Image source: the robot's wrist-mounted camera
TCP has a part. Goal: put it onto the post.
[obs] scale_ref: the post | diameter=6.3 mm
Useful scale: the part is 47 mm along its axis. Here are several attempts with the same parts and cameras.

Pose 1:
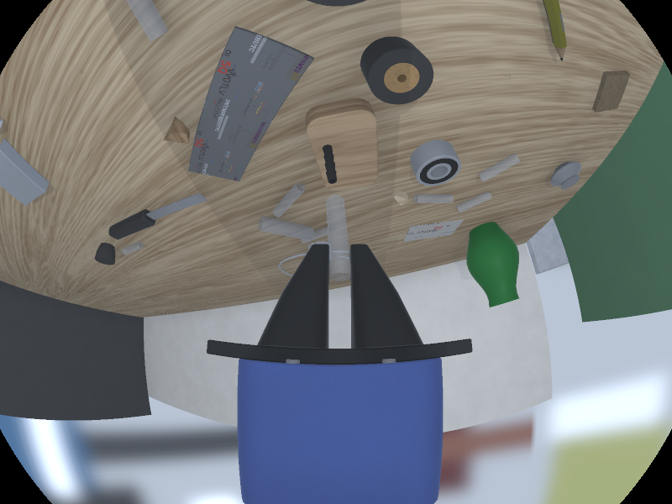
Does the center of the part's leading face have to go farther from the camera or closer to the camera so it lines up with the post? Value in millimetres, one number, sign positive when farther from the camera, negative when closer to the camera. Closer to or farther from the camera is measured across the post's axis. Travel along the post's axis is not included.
-2
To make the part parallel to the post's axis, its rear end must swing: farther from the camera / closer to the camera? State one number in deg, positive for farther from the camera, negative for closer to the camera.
11
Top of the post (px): (332, 181)
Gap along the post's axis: 12 mm

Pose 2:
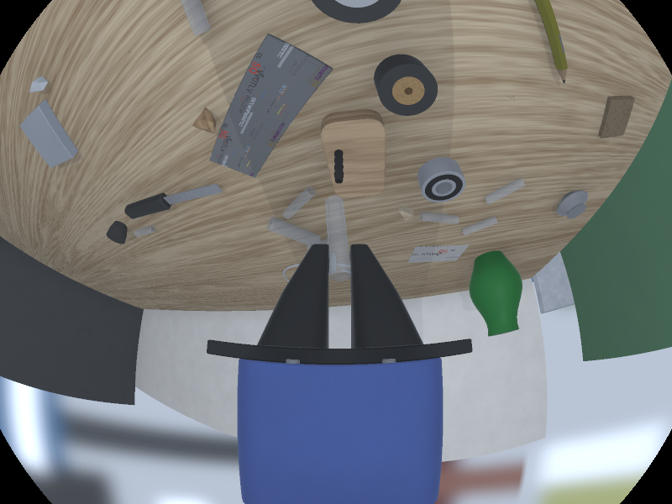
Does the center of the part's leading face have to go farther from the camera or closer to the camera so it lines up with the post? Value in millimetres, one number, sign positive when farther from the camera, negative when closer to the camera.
4
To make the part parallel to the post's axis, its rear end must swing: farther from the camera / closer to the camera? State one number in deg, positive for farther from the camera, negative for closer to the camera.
5
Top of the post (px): (338, 181)
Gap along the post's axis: 20 mm

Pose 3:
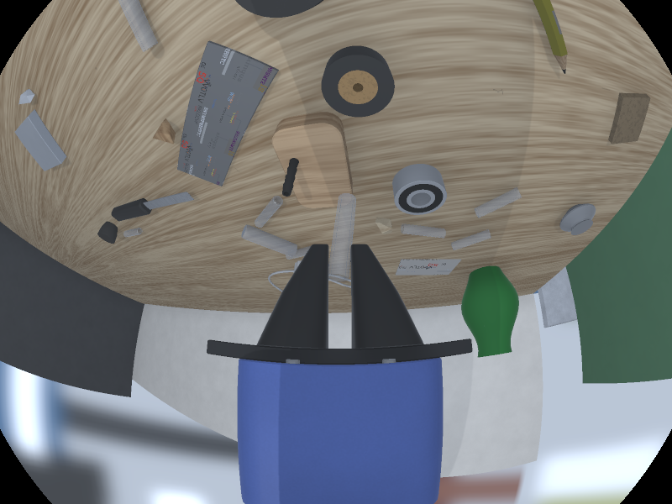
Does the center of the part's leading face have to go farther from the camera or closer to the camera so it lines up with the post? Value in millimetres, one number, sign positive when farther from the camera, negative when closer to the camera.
5
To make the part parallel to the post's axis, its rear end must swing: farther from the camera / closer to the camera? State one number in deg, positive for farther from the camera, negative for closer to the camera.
0
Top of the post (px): (286, 193)
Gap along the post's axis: 2 mm

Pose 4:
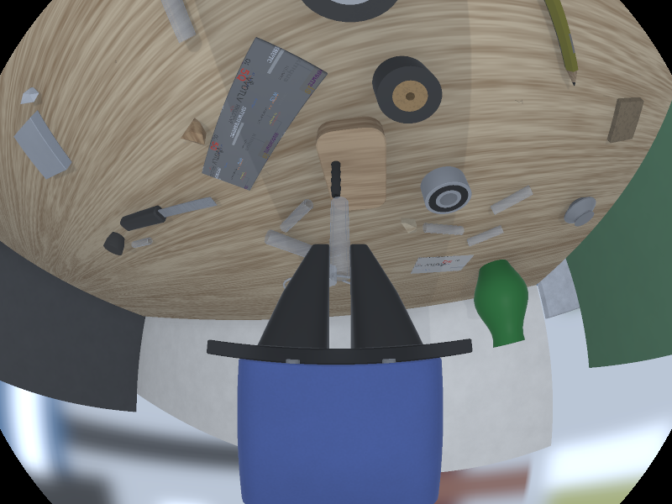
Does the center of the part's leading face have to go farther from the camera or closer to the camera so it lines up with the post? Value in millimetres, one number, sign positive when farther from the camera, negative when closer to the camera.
0
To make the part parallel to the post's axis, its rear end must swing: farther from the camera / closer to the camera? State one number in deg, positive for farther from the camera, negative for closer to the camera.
6
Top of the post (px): (335, 195)
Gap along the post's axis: 5 mm

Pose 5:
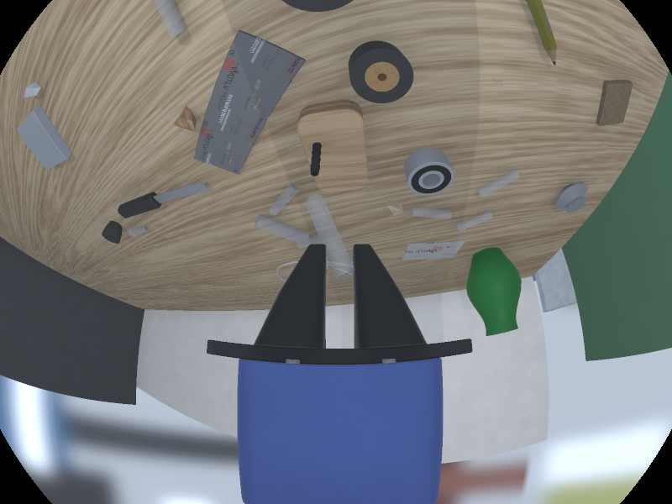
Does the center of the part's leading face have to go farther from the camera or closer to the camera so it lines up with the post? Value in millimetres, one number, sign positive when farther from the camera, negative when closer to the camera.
1
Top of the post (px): (314, 173)
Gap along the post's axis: 22 mm

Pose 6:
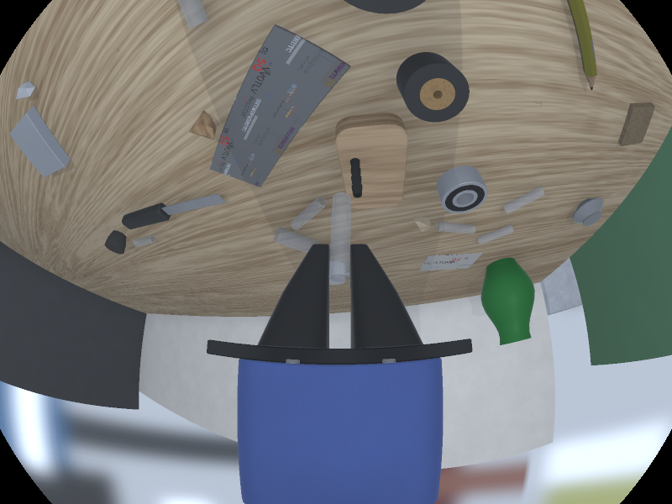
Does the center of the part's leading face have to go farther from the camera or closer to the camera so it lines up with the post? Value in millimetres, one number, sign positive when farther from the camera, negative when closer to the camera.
0
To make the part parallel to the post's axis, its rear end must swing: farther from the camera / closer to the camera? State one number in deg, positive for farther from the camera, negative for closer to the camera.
0
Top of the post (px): (357, 195)
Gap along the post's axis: 1 mm

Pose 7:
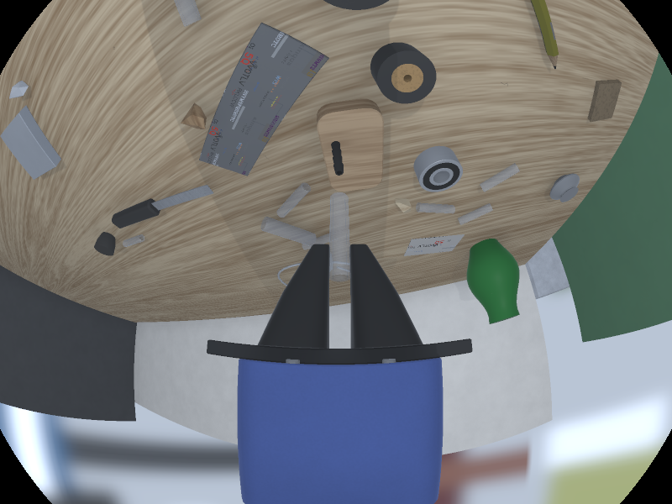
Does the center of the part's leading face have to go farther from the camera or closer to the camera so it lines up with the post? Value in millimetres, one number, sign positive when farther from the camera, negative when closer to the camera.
0
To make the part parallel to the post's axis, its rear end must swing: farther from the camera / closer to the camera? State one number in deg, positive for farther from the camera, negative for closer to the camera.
0
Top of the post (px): (339, 172)
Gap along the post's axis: 19 mm
